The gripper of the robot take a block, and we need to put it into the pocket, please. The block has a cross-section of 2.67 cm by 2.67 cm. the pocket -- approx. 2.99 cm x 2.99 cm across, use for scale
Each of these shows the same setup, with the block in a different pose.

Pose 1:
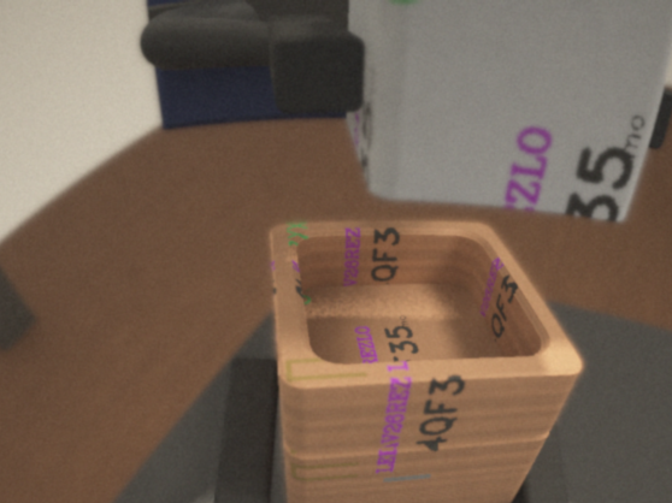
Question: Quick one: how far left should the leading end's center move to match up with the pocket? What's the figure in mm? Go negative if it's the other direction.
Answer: 5.2

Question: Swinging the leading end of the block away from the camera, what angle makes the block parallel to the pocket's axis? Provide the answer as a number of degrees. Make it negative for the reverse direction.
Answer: 0.0

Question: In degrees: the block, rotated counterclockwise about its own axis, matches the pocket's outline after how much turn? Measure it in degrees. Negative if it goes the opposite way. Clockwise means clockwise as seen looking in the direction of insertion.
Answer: 3.8

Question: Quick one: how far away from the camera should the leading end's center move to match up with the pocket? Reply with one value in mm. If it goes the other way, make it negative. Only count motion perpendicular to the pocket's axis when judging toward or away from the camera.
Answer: 2.0

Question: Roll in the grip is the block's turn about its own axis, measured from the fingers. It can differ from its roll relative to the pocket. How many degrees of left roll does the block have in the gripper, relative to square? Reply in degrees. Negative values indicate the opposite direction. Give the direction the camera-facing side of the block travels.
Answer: 3.8

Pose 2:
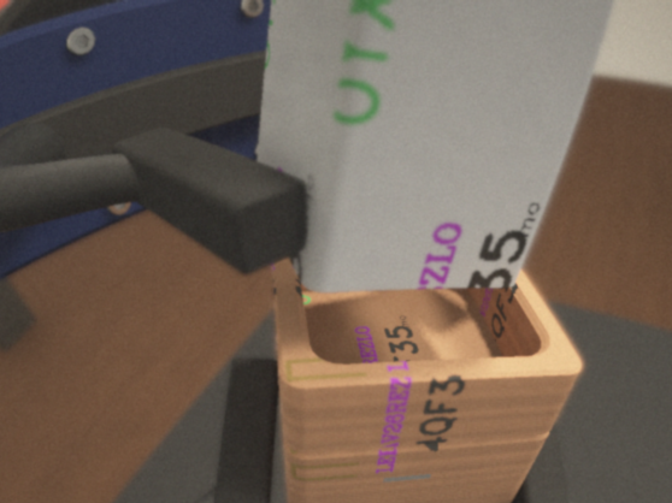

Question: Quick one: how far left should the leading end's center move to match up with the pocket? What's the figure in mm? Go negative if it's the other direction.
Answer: -5.0

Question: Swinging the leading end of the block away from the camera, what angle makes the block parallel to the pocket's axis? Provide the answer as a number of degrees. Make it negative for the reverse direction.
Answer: 2.2

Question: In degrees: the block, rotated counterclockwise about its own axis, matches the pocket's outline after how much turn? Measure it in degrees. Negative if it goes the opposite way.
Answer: -11.2

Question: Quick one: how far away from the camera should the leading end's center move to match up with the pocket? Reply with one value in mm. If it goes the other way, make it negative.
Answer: 1.8

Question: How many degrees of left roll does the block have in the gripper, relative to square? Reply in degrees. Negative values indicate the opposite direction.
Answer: 22.9

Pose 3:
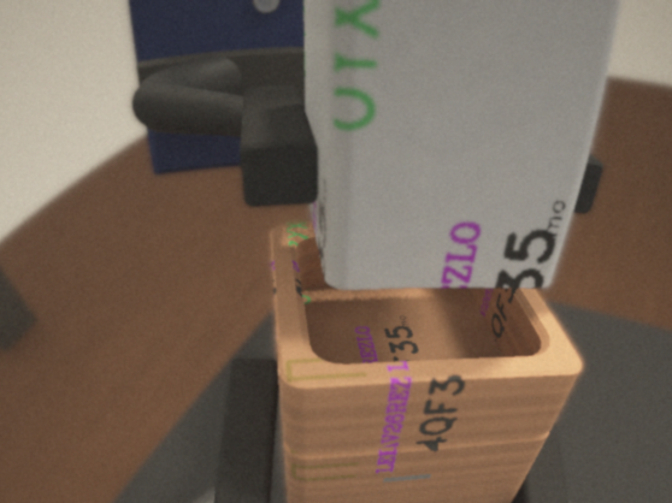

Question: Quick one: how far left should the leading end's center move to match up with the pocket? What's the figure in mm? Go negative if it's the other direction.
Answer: 0.0

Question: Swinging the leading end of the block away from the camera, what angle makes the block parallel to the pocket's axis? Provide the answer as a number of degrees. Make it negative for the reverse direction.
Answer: 0.0

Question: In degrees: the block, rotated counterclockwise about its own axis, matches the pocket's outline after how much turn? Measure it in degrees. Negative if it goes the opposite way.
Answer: 0.0

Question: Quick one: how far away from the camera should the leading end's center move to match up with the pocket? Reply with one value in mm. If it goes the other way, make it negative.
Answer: 0.0

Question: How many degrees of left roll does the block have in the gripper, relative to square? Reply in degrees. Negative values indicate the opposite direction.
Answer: 0.0

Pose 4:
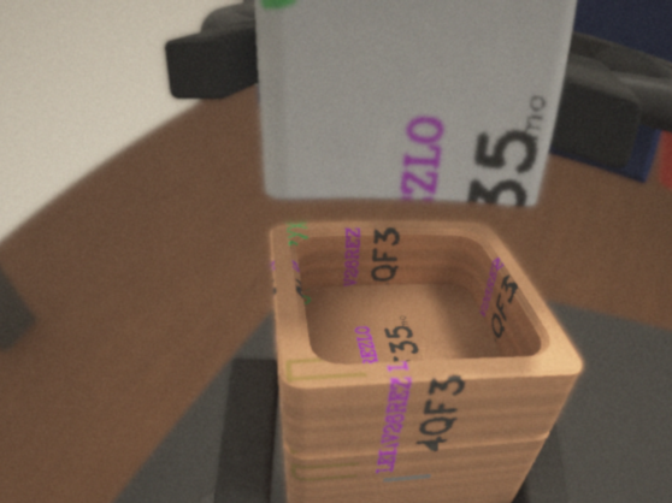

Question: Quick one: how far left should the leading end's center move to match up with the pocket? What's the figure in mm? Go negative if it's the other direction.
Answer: -4.8

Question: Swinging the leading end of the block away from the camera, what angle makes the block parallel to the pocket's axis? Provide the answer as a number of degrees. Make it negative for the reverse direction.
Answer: 0.0

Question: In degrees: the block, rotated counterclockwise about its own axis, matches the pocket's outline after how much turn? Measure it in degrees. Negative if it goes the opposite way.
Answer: 2.1

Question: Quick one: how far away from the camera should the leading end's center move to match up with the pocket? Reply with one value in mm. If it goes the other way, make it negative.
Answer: 2.6

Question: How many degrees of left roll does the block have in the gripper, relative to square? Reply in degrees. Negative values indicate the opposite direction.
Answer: -24.7
